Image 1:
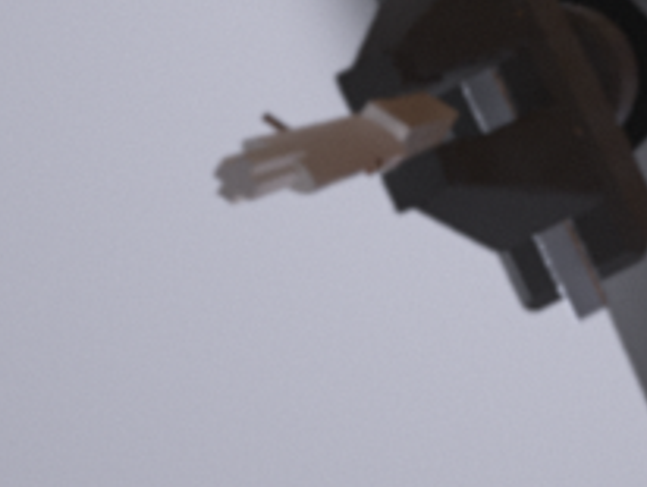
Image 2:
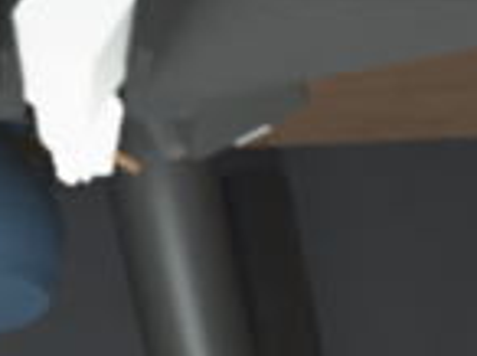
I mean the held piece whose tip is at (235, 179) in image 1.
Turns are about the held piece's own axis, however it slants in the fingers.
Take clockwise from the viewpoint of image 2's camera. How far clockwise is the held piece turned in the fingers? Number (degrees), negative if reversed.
31
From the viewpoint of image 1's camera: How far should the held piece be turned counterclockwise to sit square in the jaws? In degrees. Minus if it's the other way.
-31
